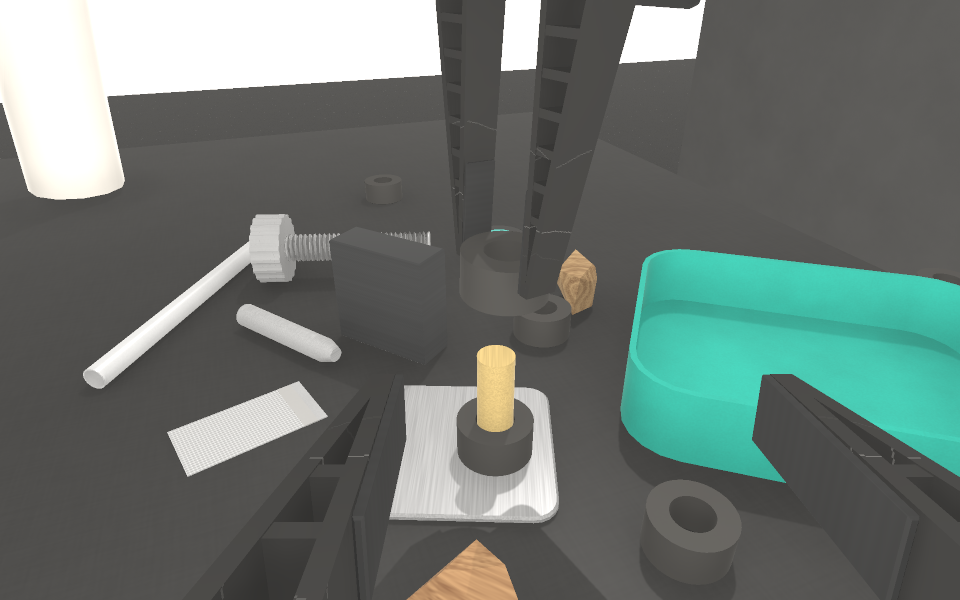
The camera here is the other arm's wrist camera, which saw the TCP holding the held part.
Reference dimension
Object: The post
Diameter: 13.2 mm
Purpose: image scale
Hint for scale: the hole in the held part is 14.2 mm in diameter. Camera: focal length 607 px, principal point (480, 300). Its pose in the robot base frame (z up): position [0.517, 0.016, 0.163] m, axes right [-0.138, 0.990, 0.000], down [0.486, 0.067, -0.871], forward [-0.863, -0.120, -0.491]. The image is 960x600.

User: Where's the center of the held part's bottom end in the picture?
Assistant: (504, 292)
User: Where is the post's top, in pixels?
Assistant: (496, 355)
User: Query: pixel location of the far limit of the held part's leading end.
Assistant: (504, 271)
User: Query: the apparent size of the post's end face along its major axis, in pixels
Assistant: 39
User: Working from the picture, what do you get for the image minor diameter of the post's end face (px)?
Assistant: 22
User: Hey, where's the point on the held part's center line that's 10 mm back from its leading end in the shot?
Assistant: (506, 264)
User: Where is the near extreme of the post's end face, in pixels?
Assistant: (495, 367)
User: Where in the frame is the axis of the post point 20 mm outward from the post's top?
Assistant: (496, 304)
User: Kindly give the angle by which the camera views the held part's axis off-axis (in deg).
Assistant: 60
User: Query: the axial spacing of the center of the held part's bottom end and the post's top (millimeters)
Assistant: 27.0
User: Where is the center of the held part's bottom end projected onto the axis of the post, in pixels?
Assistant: (497, 285)
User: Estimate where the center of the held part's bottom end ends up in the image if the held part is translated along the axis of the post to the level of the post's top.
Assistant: (502, 363)
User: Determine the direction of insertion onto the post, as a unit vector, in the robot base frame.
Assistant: [0.00, 0.00, -1.00]
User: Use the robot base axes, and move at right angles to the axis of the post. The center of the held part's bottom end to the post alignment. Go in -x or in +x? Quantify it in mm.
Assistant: 4.4 mm -x
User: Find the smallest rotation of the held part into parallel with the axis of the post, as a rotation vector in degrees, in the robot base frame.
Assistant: [2, -2, 0]
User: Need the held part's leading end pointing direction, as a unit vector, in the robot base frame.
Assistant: [-0.03, -0.03, -1.00]
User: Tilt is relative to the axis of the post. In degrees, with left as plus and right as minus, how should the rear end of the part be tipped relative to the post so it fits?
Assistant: +2°
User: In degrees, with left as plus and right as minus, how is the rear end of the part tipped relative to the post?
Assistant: -2°
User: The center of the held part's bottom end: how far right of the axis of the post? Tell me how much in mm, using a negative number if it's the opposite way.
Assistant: 2.3
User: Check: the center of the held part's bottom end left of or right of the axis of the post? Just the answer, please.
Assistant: Right
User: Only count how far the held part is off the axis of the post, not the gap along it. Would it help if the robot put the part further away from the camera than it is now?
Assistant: Yes
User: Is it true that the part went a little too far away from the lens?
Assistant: No
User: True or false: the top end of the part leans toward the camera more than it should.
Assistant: True
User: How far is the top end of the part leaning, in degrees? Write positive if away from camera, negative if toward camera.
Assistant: -2°
